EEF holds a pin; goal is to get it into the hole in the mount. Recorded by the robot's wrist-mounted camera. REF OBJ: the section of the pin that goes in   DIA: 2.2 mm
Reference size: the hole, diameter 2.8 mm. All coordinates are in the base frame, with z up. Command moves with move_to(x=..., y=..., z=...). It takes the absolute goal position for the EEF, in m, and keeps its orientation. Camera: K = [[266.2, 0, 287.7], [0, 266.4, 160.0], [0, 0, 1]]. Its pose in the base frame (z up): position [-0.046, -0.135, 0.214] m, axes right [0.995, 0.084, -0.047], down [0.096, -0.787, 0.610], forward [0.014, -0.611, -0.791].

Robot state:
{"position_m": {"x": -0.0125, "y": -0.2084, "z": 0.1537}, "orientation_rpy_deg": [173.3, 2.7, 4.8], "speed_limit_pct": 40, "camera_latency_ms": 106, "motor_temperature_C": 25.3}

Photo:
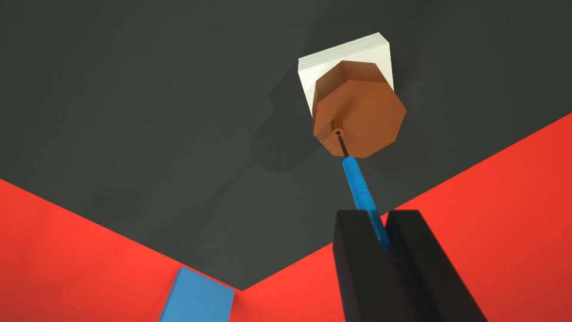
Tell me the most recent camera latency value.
106 ms

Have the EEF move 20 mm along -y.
move_to(x=-0.0125, y=-0.2284, z=0.1537)
